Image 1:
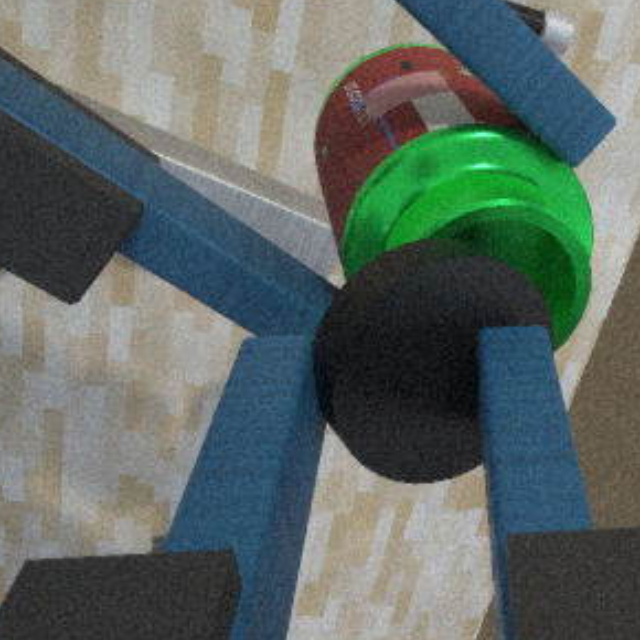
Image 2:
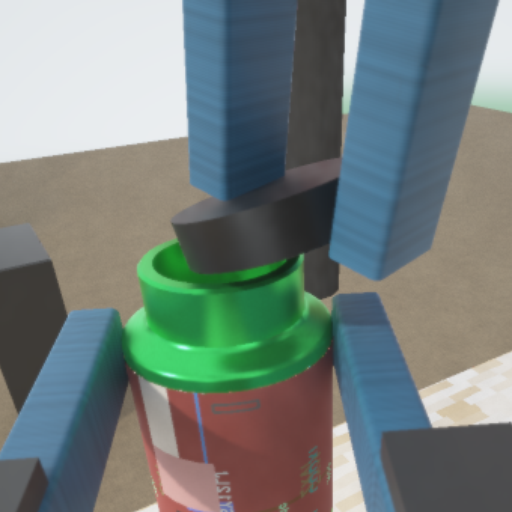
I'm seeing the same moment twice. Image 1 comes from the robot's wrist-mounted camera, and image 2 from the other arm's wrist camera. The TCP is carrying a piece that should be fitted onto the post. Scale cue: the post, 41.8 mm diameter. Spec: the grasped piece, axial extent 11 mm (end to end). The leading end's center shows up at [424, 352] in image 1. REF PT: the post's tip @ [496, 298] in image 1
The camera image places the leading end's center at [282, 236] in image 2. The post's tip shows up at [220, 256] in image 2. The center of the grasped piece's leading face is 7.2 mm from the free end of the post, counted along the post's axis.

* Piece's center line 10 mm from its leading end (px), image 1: [447, 373]
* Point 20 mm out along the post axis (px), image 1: [524, 351]
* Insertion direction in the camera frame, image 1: [-0.27, -0.57, 0.77]
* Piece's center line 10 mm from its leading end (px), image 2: [268, 194]
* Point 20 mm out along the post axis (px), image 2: [211, 175]
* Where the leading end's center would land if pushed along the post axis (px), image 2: [283, 264]
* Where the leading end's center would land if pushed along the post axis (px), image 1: [417, 333]
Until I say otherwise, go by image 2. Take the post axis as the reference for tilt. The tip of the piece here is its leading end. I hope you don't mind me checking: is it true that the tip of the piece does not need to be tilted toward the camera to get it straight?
Yes
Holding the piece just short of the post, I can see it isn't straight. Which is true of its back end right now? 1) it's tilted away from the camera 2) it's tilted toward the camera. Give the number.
1
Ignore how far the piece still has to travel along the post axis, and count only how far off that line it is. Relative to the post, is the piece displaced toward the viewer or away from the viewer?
Toward the viewer
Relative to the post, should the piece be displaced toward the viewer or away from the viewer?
Away from the viewer
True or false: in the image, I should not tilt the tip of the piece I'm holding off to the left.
False
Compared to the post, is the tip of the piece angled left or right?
Right.
